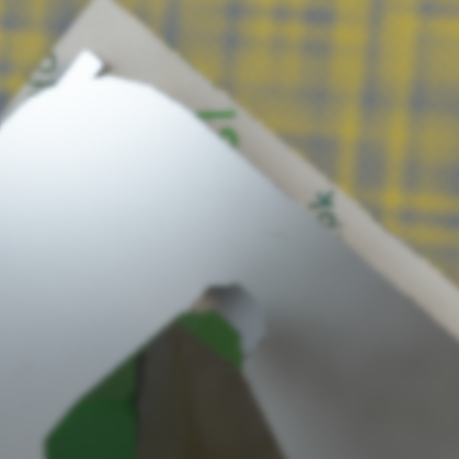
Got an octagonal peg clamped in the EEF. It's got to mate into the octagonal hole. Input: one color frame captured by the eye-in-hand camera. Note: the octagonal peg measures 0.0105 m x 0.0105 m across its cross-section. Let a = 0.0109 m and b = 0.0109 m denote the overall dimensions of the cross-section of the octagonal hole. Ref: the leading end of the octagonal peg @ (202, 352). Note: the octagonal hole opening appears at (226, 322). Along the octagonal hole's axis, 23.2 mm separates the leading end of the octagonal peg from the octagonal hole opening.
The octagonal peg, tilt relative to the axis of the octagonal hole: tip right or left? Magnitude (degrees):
0°
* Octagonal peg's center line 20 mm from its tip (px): (173, 385)
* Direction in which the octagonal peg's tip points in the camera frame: [0.18, 0.03, 0.98]
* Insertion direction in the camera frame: [0.18, 0.03, 0.98]
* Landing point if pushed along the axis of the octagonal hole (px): (226, 322)
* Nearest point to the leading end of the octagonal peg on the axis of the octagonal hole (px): (202, 351)
